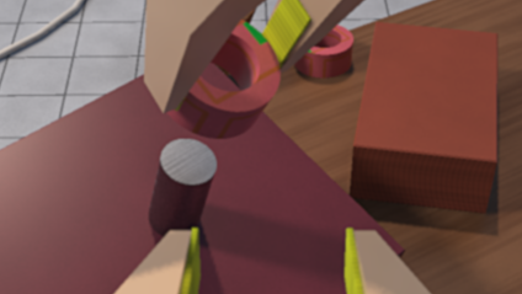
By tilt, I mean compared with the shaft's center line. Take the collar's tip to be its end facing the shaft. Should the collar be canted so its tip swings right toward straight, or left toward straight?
Right
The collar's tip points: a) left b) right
a
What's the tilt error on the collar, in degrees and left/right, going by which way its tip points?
9.1° left
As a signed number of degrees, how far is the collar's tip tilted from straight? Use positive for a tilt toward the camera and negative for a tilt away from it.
-4.9°
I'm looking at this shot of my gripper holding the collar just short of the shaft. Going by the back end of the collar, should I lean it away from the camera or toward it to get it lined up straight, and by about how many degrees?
Away from the camera, 4.9°
